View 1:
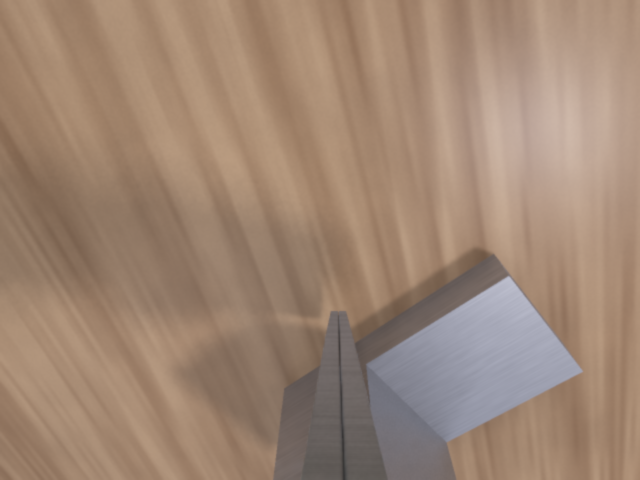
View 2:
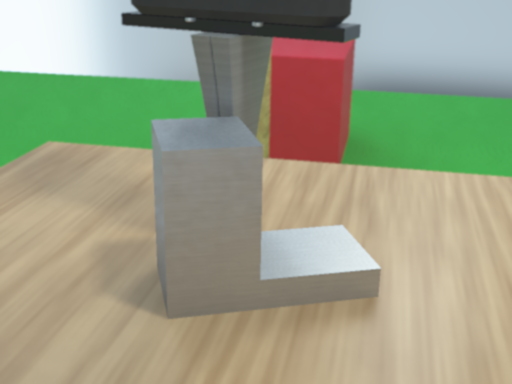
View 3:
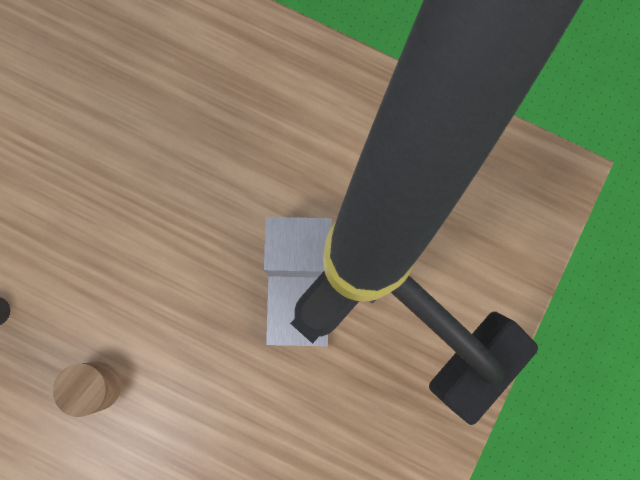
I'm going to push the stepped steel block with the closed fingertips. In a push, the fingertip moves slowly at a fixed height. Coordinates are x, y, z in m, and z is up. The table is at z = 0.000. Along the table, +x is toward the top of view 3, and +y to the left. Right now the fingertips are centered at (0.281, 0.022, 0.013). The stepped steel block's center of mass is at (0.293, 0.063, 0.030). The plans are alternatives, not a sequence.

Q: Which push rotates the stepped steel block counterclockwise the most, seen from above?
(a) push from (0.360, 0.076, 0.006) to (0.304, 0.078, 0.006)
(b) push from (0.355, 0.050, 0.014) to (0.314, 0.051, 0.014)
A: (a)
